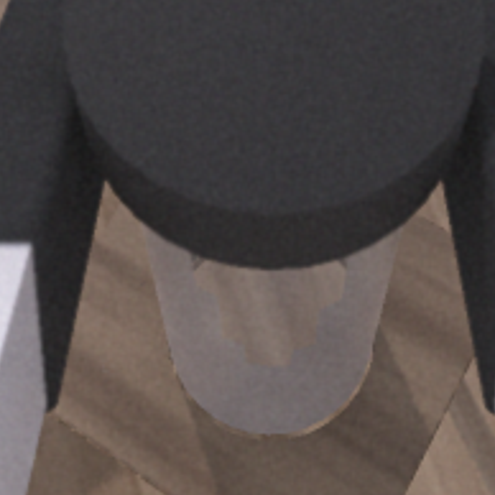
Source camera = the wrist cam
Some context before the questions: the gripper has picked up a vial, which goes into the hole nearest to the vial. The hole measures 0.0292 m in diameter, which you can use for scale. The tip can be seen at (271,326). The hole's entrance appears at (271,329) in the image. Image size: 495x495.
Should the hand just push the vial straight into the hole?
Yes. It's lined up and straight, so slide it straight in.
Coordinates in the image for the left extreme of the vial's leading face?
(179,326)
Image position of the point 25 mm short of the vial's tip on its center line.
(271,266)
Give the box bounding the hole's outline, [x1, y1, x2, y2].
[167, 229, 373, 439]
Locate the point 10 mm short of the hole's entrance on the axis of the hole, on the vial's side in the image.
(271,307)
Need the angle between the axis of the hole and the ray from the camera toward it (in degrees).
16.1
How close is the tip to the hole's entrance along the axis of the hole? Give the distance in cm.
0.13 cm
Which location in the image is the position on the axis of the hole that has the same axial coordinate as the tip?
(271,326)
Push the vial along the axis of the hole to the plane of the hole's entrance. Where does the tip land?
(271,329)
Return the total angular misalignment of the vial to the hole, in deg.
0.1
